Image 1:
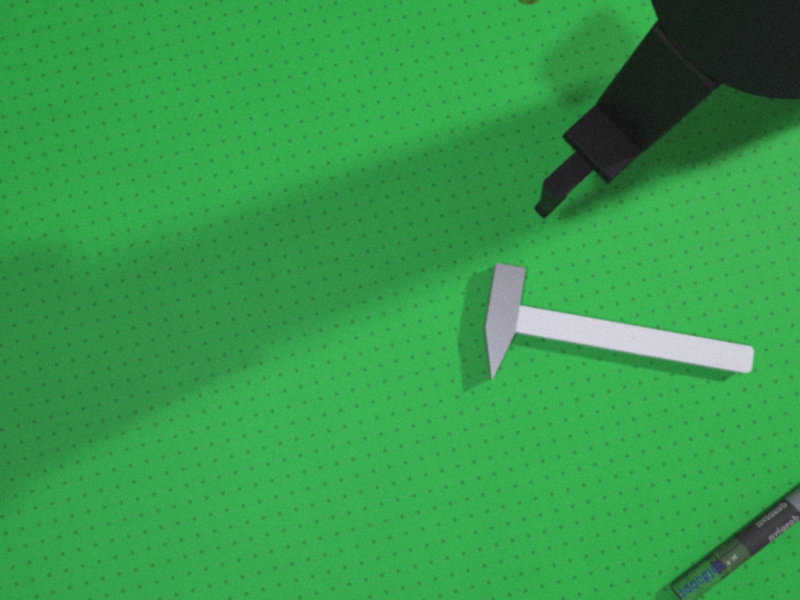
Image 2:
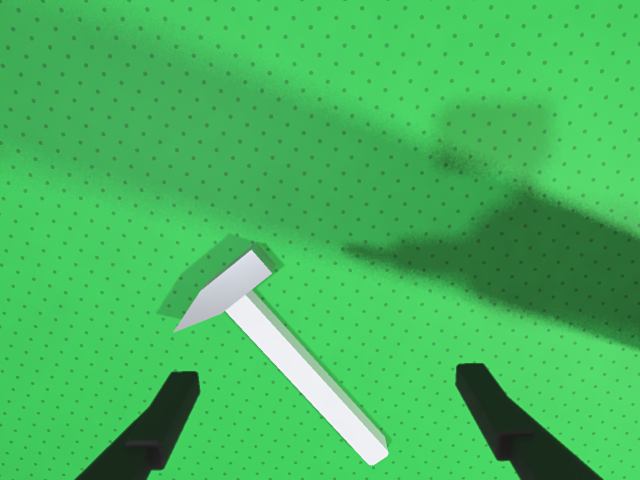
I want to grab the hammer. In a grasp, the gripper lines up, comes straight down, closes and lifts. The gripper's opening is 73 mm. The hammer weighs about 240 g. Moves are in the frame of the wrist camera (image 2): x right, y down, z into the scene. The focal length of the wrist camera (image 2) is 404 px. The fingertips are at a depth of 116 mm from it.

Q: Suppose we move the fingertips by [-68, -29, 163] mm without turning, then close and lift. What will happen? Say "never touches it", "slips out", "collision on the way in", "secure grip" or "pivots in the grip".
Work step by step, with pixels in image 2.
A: Open fingertips: [172, 257] and [277, 254]
Their height above the table: 5 mm
Way in: clear.
The fingers overlap it by 15 mm from their tips.
They meet a corner or a slope.
That's too steep for friction to hold.
Answer: slips out
